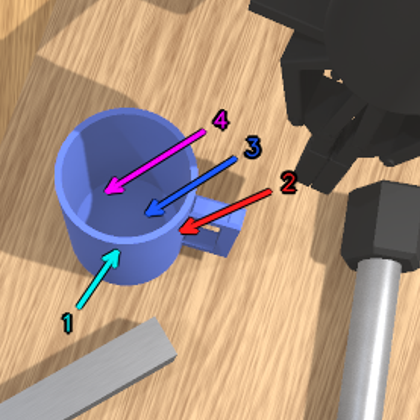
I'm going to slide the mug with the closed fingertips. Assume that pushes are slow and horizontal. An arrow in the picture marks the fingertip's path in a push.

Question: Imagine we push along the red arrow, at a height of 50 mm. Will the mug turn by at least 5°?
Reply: Yes.

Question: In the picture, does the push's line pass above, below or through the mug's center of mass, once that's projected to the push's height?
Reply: Below it

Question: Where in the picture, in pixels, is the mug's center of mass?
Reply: (137, 212)

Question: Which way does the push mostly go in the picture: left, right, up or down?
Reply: left
